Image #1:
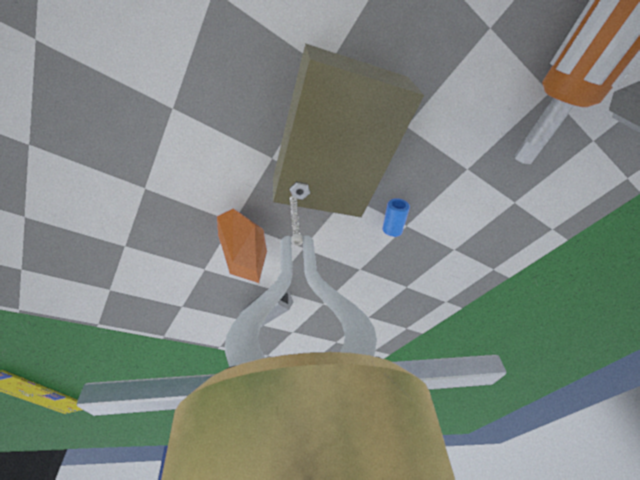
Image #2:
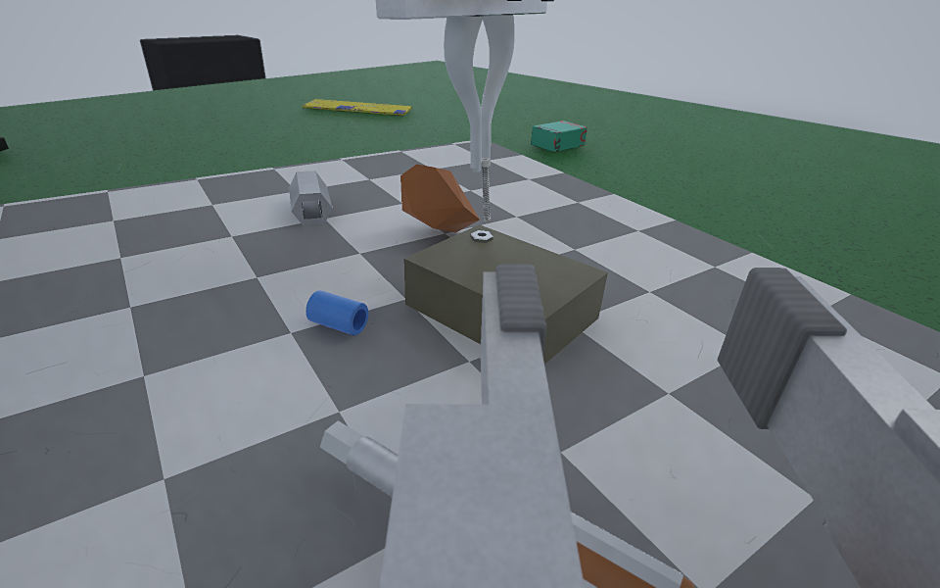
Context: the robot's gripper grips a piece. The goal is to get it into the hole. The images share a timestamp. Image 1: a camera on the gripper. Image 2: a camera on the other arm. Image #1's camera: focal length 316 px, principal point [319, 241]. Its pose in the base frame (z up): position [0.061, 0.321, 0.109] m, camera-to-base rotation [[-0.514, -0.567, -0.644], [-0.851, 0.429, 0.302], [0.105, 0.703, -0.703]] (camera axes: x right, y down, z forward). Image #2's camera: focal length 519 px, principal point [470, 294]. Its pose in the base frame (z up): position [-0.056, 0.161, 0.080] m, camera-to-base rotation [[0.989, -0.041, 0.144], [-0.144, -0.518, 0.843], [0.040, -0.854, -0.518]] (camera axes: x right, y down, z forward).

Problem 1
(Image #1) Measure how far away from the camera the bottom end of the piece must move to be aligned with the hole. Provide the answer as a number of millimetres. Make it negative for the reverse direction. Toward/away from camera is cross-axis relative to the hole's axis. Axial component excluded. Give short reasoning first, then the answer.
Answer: Image #1: leading end at [293, 198], hole at [299, 191]
Image #2: leading end at [486, 220], hole at [481, 234]
Let g be the gap along the axis, d the offset away from image #1's camera, and s the offset to the right in image #1
s ≈ -3.4 mm
In image #1 it looks 2.7 mm out along the axis: 0.59 g + 0.81 d + 0.02 s = 2.7
In image #2 it looks 6.3 mm out along the axis: 0.91 g + 0.14 d - 0.39 s = 6.3
Solving: g = 5.6 mm, d = -0.6 mm
=> 0.6
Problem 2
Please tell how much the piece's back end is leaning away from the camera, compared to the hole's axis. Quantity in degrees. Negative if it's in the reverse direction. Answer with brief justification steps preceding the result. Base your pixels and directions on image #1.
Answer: Leading end at [293, 198]
20 mm back along its center line: [296, 230]
If it were straight, that would be at [295, 227]
The difference has a component of 3.2 px away from the camera
At about 1.76 px/mm, that's 3.2 / 1.76 = 1.8 mm
Its back end leans asin(1.8 / 20) = 5° that way, so its leading end points towards the camera
=> 5
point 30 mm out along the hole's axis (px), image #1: [304, 235]
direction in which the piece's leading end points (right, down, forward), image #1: [-0.12, -0.76, 0.64]
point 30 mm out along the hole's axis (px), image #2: [485, 166]
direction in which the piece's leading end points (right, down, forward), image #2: [0.05, 0.86, 0.50]
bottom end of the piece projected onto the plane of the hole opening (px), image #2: [486, 231]
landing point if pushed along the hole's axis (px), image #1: [292, 191]
